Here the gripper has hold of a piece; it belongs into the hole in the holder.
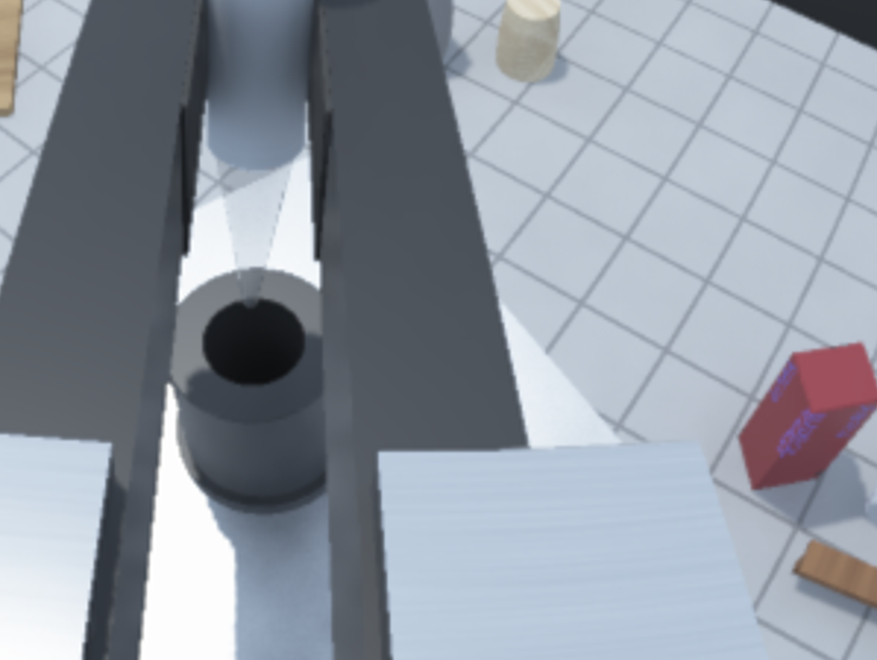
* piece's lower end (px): x=249, y=301
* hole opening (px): x=253, y=340
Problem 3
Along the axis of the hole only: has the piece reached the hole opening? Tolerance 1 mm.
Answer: no
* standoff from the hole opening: 11 mm
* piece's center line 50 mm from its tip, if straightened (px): x=223, y=86
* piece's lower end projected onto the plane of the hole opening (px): x=254, y=334
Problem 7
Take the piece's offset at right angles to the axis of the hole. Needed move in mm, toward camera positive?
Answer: 1 mm
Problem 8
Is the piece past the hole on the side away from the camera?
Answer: Yes
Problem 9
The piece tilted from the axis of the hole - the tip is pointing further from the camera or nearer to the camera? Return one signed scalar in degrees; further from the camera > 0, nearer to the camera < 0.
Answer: -12
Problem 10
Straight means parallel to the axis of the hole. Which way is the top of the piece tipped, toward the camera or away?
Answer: away
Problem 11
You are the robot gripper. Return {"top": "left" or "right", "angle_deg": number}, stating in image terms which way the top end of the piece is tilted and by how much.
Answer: {"top": "right", "angle_deg": 6}
